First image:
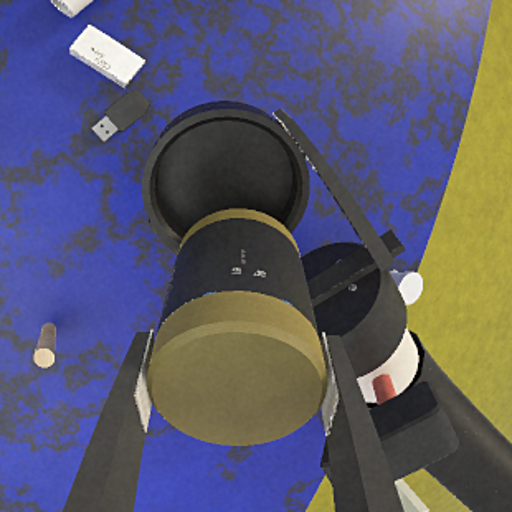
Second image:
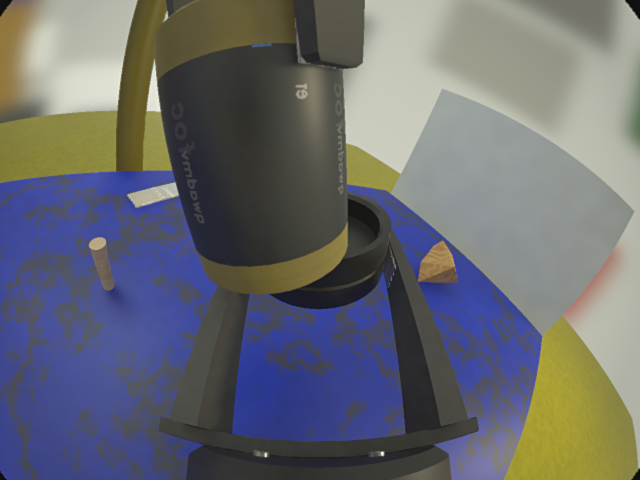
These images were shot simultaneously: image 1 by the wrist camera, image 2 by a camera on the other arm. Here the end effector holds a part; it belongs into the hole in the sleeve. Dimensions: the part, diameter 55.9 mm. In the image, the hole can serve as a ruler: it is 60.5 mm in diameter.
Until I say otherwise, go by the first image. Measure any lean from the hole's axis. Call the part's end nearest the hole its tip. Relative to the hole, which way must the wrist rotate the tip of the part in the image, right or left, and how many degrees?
Left, 5 degrees
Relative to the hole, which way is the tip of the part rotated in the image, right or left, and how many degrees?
Right, 5 degrees
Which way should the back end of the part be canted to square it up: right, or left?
It should be canted right.
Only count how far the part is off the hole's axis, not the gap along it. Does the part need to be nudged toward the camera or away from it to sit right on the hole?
Toward it
